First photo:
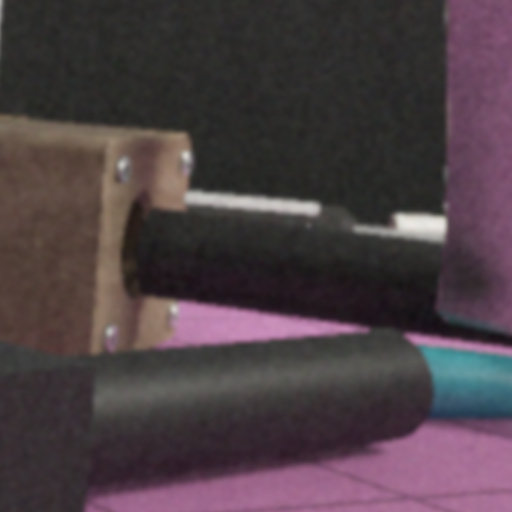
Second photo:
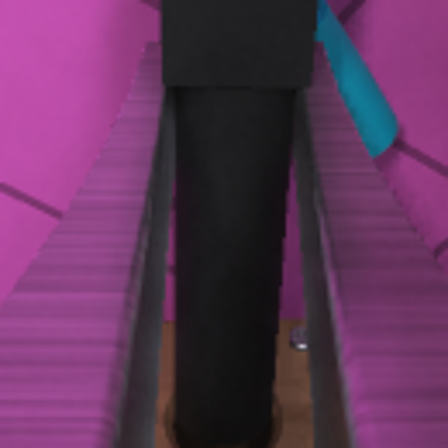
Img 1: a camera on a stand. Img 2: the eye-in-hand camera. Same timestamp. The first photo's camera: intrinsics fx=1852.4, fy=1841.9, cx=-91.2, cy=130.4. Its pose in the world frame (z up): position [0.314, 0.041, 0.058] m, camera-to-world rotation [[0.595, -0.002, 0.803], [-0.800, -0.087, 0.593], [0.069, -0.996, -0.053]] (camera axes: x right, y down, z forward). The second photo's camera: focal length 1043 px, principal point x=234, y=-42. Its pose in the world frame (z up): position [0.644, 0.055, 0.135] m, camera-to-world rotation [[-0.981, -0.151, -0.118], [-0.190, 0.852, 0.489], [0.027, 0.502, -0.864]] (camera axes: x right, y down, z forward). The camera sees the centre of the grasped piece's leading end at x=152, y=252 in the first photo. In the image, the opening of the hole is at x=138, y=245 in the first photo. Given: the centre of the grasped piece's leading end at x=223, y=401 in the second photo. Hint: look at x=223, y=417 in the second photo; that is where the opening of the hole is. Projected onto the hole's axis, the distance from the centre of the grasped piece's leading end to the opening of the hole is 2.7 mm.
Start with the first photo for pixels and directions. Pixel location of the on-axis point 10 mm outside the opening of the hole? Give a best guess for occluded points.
x=191, y=251
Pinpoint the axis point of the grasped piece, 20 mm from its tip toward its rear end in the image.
x=258, y=266
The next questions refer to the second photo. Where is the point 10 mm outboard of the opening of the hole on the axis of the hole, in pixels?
x=223, y=378
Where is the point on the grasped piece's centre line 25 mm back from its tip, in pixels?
x=227, y=296
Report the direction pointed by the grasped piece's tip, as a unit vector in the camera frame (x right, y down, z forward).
[-0.03, 0.87, 0.49]
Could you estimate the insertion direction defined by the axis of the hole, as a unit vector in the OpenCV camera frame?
[0.00, 0.86, 0.50]
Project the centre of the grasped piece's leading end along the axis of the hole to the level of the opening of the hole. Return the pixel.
x=223, y=412
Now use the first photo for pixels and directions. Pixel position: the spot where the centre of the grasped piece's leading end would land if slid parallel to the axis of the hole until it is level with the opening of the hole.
x=138, y=250
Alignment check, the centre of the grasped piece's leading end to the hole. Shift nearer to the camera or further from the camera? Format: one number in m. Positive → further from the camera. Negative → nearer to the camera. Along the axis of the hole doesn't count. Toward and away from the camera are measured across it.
-0.0001
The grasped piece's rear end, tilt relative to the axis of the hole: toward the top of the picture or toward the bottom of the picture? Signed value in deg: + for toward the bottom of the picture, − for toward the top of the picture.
1
